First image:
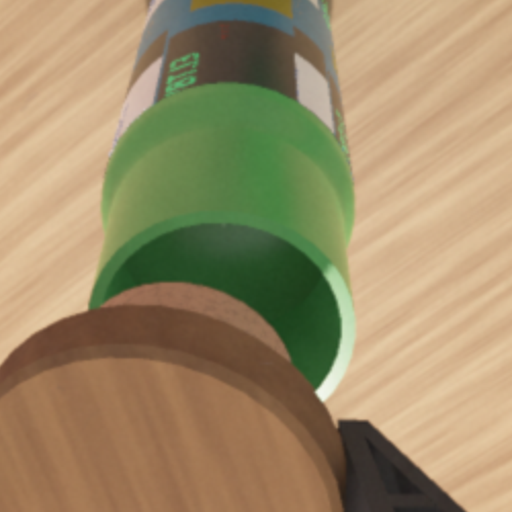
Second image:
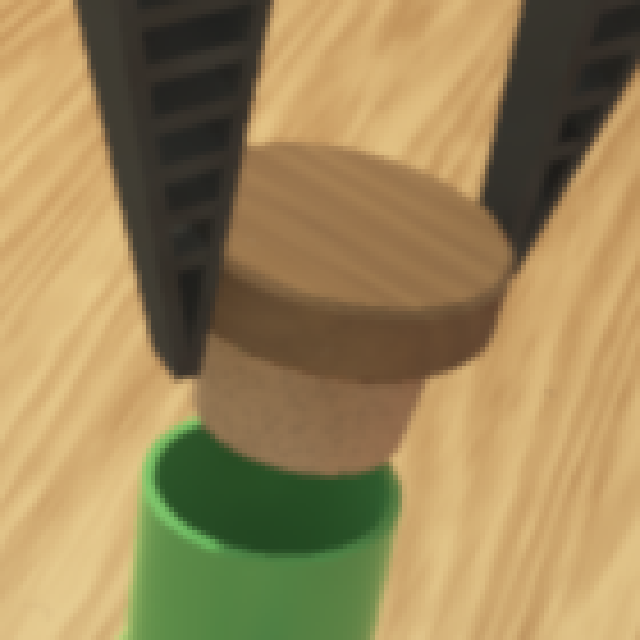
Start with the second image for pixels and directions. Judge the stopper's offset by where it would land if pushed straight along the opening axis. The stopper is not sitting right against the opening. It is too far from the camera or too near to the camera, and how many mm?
Too far from the camera, by 5 mm.
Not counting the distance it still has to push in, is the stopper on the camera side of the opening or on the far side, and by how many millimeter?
On the far side, 5 mm.
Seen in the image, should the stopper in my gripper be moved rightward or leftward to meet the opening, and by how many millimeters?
Leftward, 2 mm
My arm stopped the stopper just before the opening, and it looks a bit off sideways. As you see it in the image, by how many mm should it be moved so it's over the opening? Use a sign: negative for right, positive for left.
+2 mm
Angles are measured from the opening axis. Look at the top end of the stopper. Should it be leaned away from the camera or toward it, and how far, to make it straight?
Toward the camera, 2.9 degrees
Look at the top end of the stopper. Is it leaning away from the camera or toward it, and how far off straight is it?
Away from the camera, 2.9 degrees
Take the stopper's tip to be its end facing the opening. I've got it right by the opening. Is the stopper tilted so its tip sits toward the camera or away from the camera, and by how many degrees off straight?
Tip toward the camera, 2.9°
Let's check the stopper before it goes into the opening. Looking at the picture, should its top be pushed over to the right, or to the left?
Left
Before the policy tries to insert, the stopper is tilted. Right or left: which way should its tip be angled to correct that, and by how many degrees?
Right, 5.0 degrees
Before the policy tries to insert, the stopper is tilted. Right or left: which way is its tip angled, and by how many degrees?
Left, 5.0 degrees
